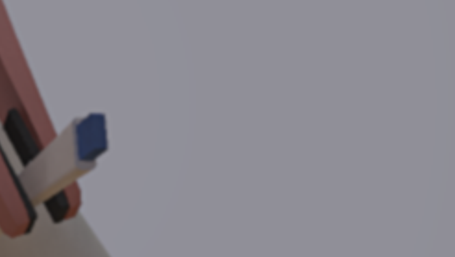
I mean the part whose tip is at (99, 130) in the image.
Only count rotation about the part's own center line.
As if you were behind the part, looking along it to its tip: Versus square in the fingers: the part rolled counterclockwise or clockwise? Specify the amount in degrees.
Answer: Counterclockwise, 18.4°

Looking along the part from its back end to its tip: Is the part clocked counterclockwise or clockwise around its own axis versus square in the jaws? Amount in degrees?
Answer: Counterclockwise, 18.4°

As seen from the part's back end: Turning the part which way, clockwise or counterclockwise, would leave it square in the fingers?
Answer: Clockwise

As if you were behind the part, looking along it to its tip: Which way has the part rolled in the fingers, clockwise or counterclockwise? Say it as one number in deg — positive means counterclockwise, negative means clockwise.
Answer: 18.4
